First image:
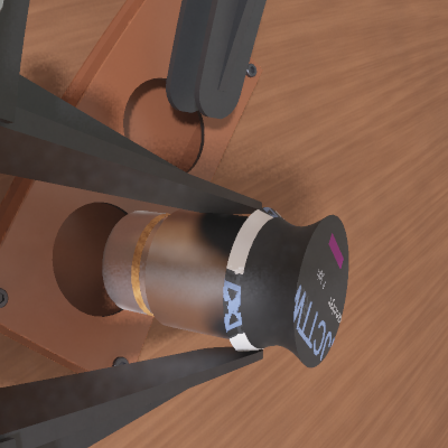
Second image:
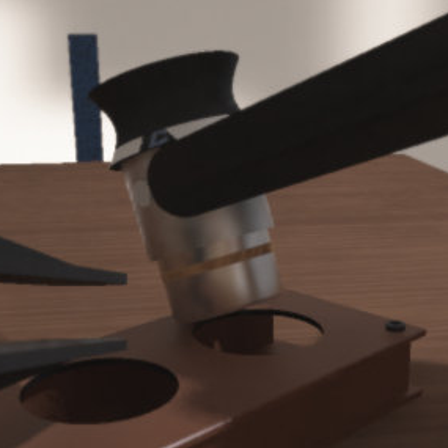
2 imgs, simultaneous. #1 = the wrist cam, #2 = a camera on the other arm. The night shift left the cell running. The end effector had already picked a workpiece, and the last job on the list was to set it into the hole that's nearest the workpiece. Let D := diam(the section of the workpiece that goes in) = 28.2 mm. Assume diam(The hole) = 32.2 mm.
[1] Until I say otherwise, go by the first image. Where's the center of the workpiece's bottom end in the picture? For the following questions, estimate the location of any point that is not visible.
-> (132, 260)
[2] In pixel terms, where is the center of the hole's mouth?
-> (102, 259)
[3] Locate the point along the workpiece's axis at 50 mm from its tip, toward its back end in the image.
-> (293, 286)
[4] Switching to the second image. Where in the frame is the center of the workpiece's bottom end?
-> (230, 308)
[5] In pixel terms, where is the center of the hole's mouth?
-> (257, 330)
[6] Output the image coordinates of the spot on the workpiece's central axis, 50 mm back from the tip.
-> (173, 110)
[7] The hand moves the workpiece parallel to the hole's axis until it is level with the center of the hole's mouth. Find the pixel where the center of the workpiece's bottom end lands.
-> (230, 327)
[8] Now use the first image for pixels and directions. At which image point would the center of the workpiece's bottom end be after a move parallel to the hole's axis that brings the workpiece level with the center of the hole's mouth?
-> (122, 260)
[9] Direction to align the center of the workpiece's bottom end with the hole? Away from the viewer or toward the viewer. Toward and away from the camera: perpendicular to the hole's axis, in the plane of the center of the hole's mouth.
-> Toward
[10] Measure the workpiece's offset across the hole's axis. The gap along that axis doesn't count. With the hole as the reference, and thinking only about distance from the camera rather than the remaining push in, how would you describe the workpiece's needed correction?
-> Closer to the camera
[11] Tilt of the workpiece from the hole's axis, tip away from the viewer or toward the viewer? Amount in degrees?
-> Toward, 19°
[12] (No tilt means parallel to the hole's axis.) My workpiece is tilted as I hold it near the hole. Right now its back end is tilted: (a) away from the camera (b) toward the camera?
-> a
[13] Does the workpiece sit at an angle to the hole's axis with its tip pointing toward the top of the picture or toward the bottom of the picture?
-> Up
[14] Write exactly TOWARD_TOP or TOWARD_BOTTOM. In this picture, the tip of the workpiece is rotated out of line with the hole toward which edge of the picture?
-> TOWARD_TOP
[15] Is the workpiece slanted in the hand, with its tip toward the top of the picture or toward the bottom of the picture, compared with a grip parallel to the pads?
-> Up
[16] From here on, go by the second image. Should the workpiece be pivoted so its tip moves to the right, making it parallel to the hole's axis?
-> No
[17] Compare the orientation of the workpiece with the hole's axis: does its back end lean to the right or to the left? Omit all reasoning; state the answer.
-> Left
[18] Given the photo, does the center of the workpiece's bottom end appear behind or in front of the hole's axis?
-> Behind
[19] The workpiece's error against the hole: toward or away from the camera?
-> Away
